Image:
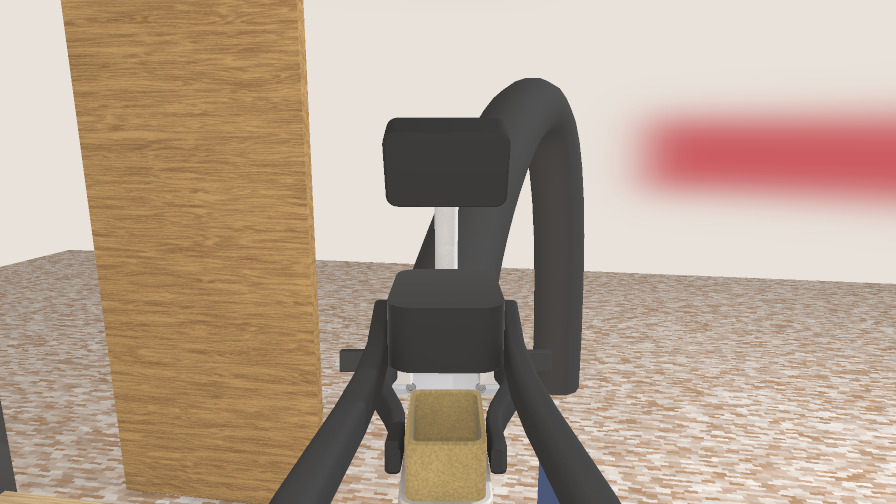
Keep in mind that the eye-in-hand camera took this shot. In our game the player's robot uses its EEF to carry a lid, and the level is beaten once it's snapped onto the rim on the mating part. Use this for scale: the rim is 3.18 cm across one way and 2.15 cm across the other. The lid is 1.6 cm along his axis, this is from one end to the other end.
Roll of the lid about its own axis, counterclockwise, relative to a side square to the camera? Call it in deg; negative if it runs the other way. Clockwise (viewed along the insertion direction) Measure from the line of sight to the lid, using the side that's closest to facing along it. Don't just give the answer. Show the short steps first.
Across its leading end, its midline runs from [393, 343] to [498, 343]
Square to the camera, that would run from [393, 343] to [498, 343]
So it's rolled about 0°
=> 0

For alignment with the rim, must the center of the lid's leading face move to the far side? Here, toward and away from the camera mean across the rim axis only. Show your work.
Leading end at [445, 343], rim at [445, 414]
Gap along the axis ≈ 22.8 mm
Pushed straight on, it lands at [445, 421]
Its miss has a component of 7.0 px to the near side
Scale that way ≈ 1.78 px/mm
Offset = 7.0 / 1.78 = 3.9 mm
=> yes

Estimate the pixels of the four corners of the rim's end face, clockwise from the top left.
[411, 389], [480, 389], [487, 445], [403, 445]

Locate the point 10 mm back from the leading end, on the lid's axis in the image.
[445, 307]

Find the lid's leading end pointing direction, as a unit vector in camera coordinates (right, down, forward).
[0.00, 0.98, 0.20]
